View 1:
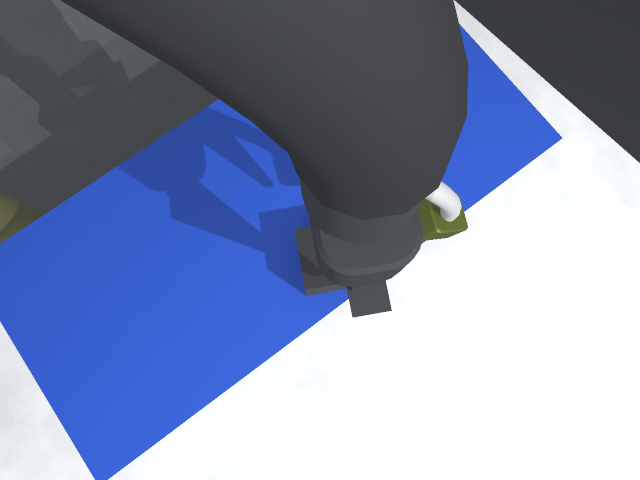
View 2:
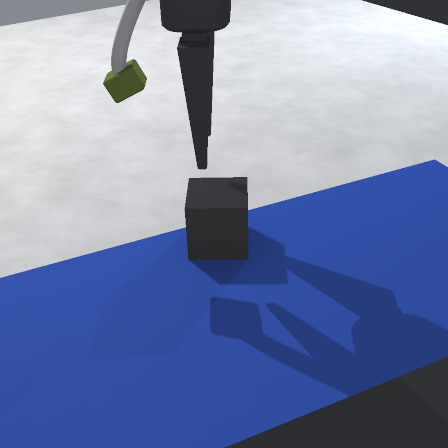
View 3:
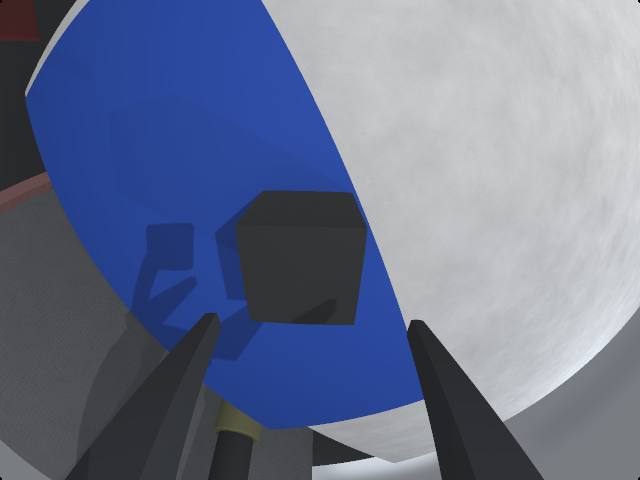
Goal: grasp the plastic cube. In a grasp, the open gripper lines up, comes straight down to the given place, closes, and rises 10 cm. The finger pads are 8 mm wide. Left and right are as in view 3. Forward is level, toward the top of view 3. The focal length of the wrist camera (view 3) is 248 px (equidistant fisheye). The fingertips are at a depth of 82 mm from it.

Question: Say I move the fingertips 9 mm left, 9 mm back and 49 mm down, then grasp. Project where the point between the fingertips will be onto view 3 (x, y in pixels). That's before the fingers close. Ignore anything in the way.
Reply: (299, 271)

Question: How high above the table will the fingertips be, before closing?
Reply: 54 mm

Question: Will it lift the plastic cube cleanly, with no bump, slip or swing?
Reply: Yes.
